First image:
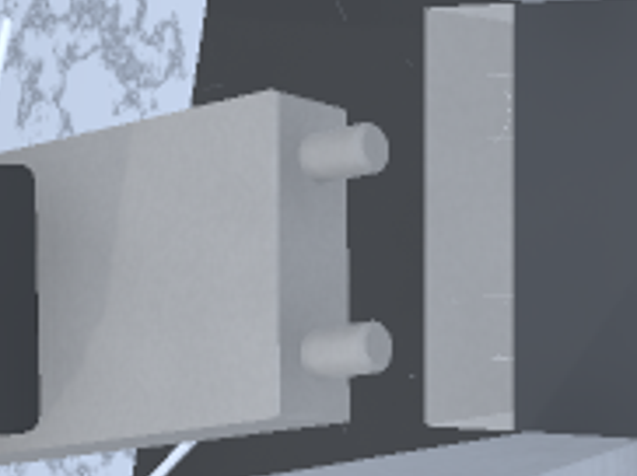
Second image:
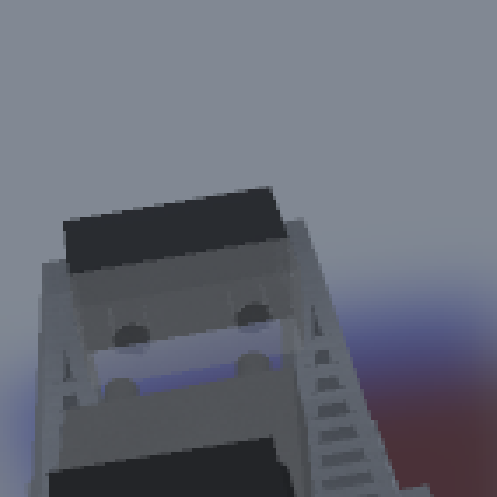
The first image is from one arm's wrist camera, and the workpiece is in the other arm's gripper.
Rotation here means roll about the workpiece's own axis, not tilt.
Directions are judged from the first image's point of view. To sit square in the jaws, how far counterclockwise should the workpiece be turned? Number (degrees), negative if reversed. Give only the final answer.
8

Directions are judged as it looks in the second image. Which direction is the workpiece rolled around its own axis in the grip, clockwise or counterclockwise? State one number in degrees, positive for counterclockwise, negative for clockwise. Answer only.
8

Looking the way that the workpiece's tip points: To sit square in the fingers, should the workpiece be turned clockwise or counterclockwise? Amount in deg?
8 deg clockwise

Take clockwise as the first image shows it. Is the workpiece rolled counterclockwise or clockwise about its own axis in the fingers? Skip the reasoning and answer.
clockwise
